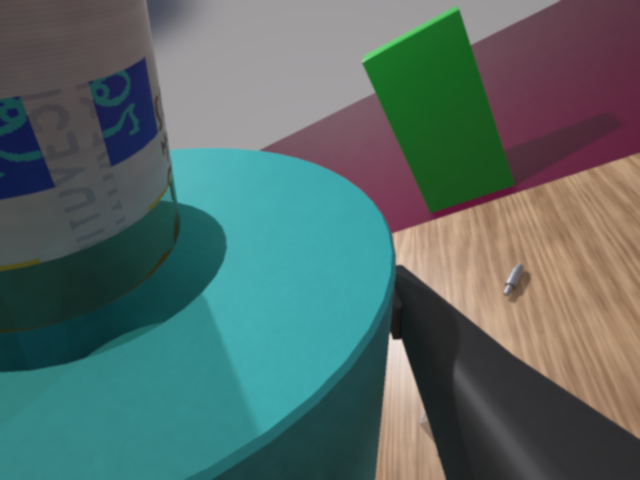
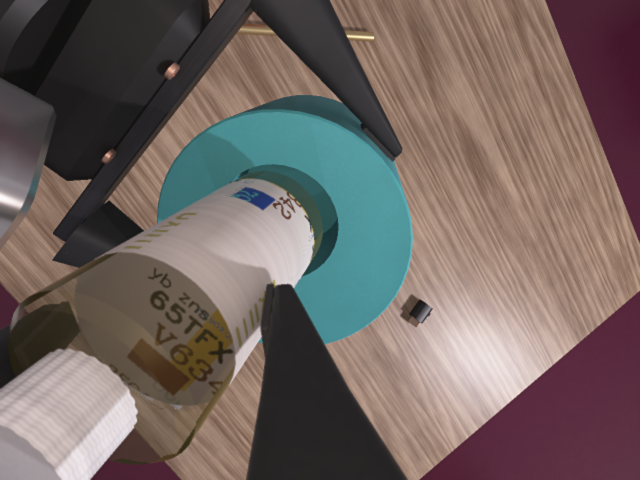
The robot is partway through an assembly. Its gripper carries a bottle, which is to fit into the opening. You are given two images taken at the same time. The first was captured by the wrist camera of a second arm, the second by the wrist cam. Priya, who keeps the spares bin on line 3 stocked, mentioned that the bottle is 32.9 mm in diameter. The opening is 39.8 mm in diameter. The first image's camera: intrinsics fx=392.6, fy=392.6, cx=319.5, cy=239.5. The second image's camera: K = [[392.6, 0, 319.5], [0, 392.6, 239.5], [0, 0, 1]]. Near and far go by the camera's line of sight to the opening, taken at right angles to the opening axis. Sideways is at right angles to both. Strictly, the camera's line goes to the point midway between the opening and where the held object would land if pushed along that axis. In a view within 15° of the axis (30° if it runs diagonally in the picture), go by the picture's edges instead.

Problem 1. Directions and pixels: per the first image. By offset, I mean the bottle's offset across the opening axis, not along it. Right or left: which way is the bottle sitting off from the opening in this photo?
left
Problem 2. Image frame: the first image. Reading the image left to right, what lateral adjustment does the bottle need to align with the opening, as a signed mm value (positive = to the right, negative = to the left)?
+3.1 mm
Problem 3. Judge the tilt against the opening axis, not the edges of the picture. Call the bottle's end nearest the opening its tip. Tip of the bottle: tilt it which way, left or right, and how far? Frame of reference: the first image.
2° to the right
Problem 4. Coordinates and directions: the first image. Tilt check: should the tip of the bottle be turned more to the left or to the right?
right
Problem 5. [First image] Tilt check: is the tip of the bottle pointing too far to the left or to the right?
left
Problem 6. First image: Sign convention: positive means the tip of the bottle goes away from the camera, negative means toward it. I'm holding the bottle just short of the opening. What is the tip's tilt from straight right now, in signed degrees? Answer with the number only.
10
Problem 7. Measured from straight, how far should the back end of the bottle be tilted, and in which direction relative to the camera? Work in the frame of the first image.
10°, away from the camera
